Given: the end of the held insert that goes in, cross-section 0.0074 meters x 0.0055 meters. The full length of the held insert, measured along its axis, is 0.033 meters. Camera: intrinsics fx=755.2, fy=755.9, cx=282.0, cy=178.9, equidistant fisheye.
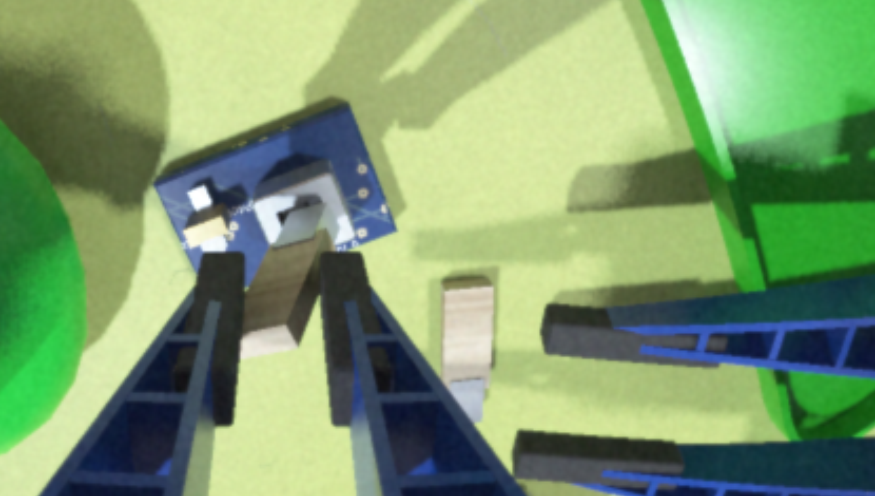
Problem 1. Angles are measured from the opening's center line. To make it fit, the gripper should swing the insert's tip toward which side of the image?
Left

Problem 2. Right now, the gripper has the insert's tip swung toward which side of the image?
Right

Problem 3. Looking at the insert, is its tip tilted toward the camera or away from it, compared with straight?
toward

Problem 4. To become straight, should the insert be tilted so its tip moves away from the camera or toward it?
It should be tilted so its tip moves away from the camera.

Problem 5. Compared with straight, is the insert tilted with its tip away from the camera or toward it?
It's tilted with its tip toward the camera.

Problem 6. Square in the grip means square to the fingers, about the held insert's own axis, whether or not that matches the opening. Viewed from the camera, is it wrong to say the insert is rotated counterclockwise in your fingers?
No

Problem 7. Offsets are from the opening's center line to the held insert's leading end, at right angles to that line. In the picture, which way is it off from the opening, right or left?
right

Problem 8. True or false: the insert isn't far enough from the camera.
True
